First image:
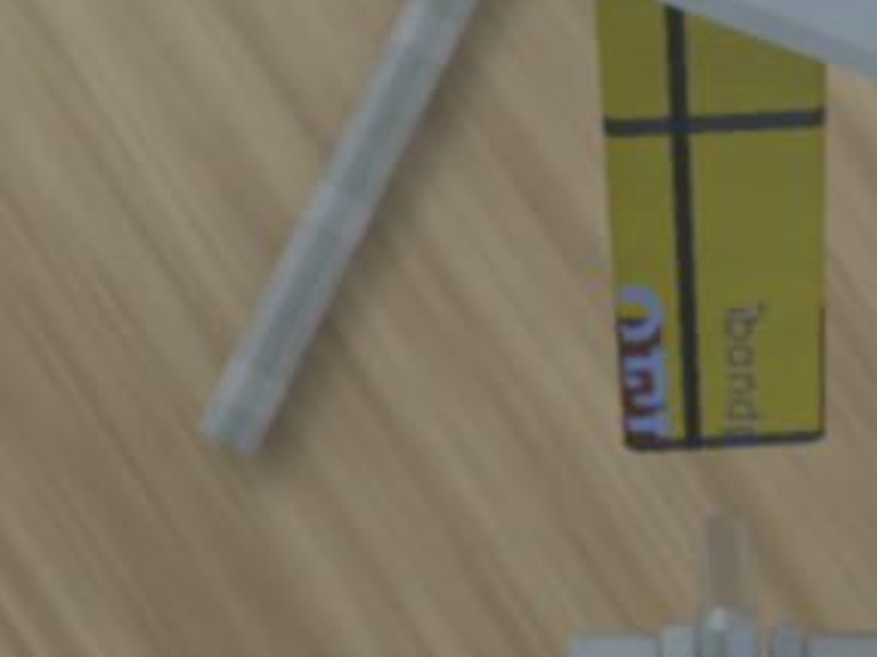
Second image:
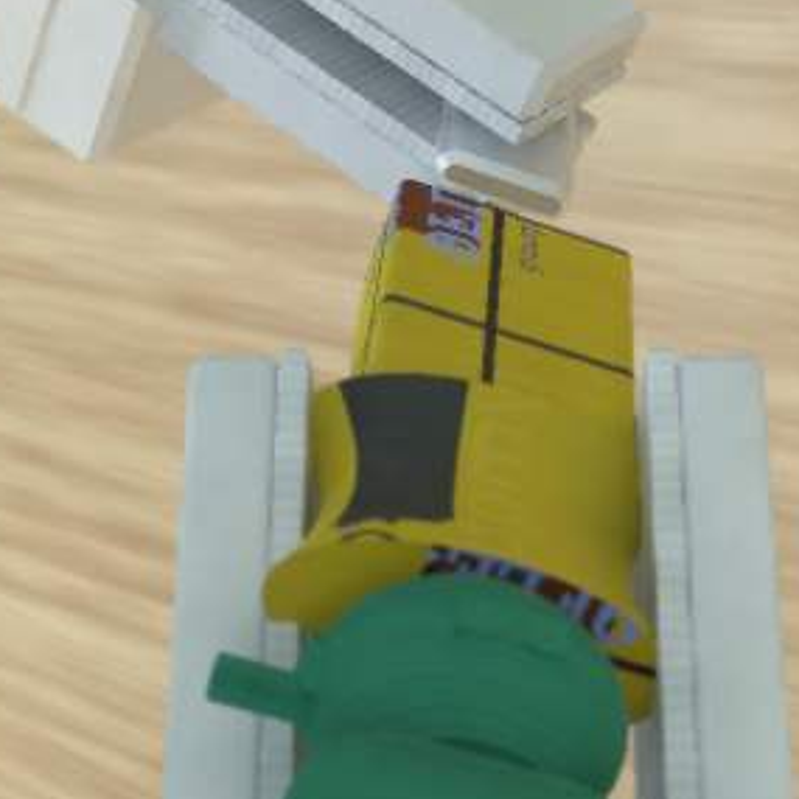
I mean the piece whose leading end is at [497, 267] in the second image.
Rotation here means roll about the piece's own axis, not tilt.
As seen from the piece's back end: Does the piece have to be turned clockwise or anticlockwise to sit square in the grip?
anticlockwise
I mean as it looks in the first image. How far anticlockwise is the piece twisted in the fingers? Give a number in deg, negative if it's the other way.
-19.4
